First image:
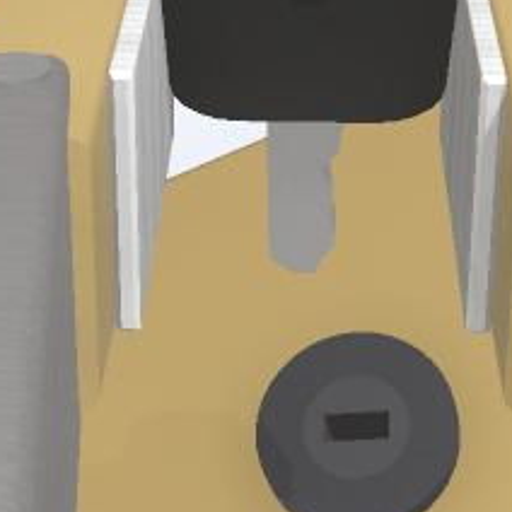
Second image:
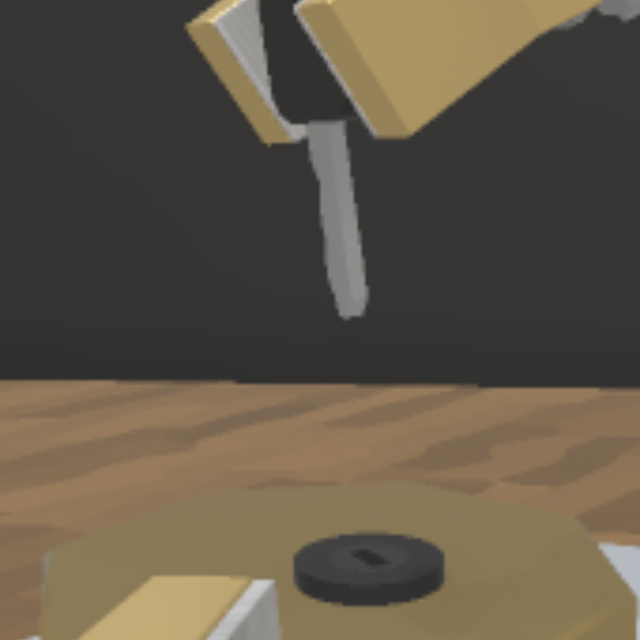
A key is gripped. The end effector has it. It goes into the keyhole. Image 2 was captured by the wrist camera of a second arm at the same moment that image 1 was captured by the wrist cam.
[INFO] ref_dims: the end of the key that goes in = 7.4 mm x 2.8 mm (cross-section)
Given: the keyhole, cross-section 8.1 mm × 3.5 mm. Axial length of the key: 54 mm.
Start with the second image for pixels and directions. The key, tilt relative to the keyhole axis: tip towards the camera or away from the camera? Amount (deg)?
towards, 7°
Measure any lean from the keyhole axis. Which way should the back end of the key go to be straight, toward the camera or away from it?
Toward the camera, by 7°.
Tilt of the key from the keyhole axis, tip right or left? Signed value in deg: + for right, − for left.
5
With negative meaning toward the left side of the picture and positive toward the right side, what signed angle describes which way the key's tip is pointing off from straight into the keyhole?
+5°
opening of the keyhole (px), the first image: (356, 426)
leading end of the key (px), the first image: (305, 260)
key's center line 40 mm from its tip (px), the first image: (308, 39)
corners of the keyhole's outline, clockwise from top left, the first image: (323, 414), (388, 411), (388, 438), (323, 441)
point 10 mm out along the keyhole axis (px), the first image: (345, 395)
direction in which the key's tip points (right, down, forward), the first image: [-0.05, 0.60, 0.80]
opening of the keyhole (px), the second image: (369, 557)
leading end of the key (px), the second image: (350, 316)
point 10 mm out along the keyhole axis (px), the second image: (367, 503)
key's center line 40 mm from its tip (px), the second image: (313, 53)
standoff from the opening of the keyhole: 42.3 mm
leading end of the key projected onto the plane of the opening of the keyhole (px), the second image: (361, 559)
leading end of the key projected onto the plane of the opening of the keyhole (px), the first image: (355, 413)
